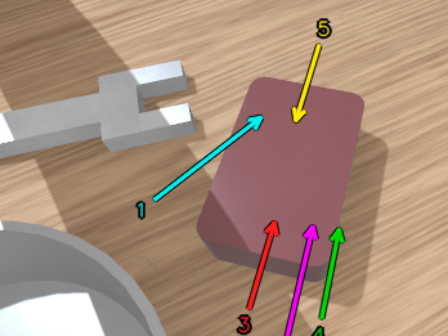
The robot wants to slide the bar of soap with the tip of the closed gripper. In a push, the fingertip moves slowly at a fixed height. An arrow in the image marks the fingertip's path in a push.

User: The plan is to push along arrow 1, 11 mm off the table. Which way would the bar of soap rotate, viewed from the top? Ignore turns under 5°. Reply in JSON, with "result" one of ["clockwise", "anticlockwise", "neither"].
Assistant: {"result": "clockwise"}

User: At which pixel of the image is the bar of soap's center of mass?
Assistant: (287, 173)
